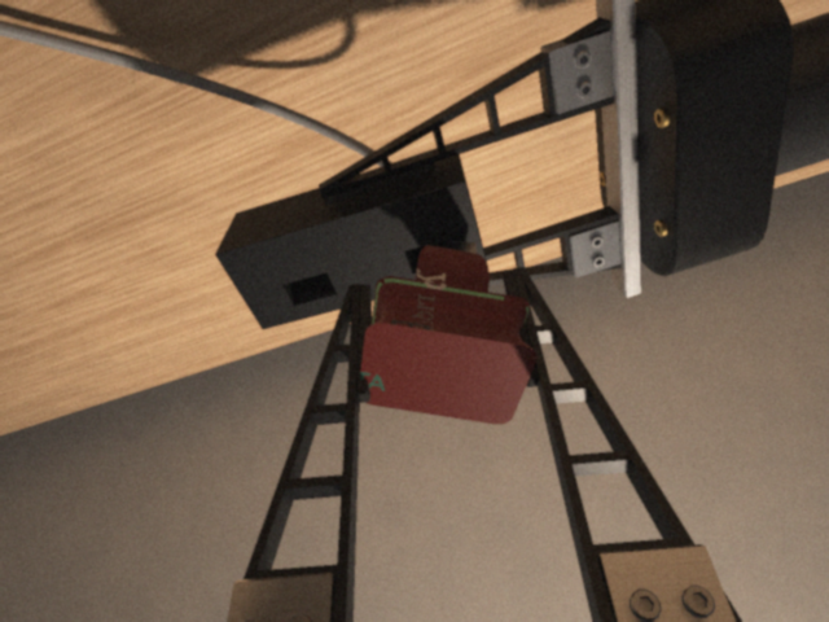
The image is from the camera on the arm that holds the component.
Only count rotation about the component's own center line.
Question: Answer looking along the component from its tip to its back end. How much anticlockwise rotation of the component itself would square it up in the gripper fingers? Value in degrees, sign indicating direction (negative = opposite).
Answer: -14
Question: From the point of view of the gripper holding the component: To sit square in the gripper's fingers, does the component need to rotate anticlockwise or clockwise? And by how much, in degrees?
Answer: Anticlockwise, 14 degrees
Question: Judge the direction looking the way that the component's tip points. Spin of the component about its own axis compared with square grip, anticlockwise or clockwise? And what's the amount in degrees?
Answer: Clockwise, 14 degrees
